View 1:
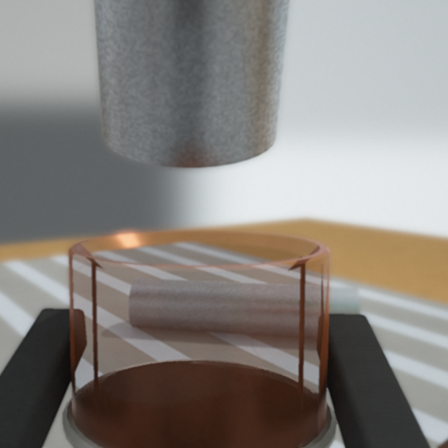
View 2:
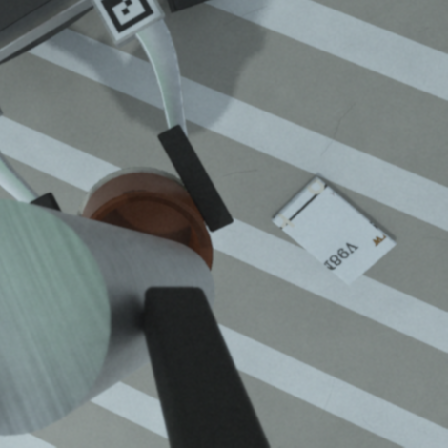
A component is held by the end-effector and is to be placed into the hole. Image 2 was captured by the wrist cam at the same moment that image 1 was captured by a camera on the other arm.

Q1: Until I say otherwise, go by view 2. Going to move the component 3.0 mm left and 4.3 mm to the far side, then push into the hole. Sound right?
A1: Not yet. That move goes the wrong way. Tilt the component's rear end 10° right and 23° to the far side, pivoting on its leading end. Move the component 3.0 mm left and 4.3 mm to the near side. Then slide it straight in.
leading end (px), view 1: (188, 131)
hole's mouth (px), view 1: (197, 244)
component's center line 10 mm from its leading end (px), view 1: (190, 67)
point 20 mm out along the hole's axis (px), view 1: (197, 108)
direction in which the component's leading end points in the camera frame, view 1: [0.01, 0.86, 0.51]
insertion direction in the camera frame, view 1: [0.01, 0.99, 0.11]
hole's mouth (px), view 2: (144, 255)
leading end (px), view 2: (161, 290)
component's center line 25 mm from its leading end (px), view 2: (144, 292)
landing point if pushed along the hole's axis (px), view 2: (157, 267)
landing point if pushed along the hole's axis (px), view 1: (189, 239)
